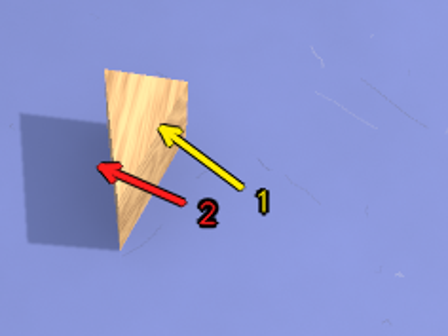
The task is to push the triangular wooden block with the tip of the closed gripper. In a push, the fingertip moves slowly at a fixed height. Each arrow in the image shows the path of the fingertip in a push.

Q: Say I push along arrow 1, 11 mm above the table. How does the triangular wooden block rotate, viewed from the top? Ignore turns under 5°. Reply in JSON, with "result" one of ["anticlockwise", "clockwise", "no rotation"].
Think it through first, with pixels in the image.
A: The push goes from [240, 187] to [162, 128].
In the image, it goes mostly left.
The center of mass is at [137, 143]. Projected to the push's height, it's at [137, 153].
The push's line passes above the center of mass.
Pushing left, above the center of mass, turns it counterclockwise.
Answer: {"result": "anticlockwise"}
